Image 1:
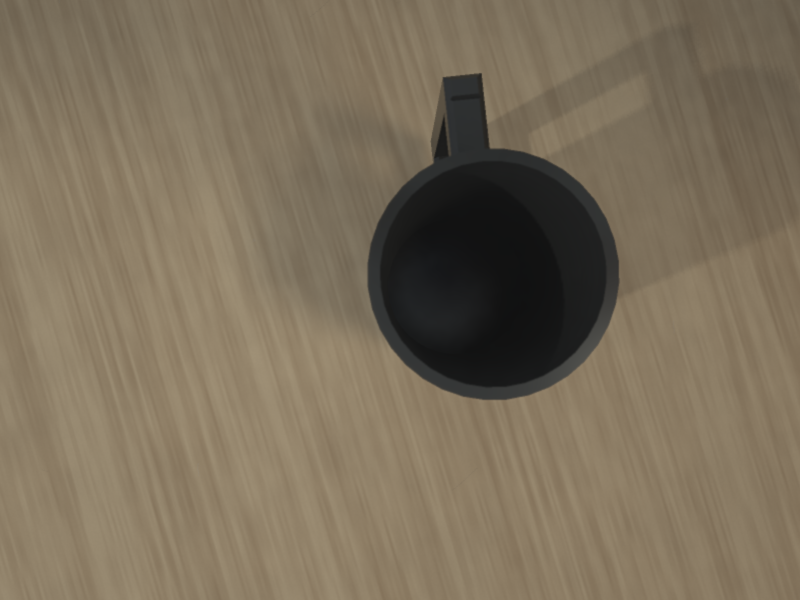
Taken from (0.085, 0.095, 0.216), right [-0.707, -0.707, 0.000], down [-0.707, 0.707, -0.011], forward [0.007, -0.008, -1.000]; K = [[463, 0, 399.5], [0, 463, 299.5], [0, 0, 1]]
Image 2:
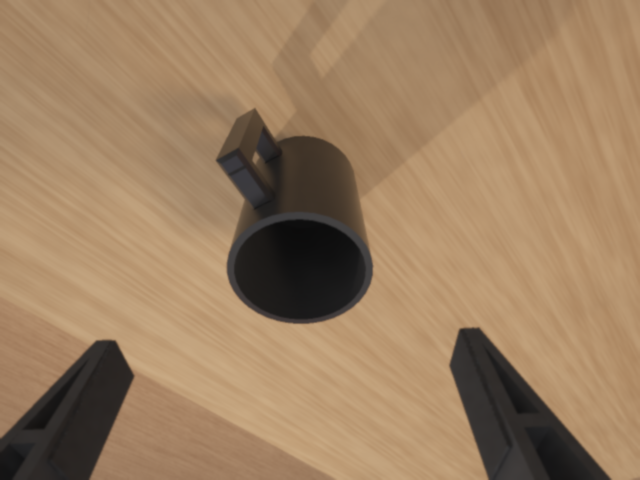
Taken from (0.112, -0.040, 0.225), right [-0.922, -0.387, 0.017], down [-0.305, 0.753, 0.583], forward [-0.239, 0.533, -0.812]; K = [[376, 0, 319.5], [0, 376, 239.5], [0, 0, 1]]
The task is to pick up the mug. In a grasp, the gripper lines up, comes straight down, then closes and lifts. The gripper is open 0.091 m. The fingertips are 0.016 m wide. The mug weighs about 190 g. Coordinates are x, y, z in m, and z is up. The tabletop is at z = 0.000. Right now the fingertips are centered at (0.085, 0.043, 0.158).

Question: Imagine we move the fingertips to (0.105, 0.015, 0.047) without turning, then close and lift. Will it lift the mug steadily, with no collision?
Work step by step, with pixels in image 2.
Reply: Open fingertips: (185, 112) and (380, 105)
Their height above the table: 0.047 m
Way in: clear.
The fingers overlap it by 0.030 m from their tips.
They only catch its edge, so the first finger pushes it aside.
Answer: No.
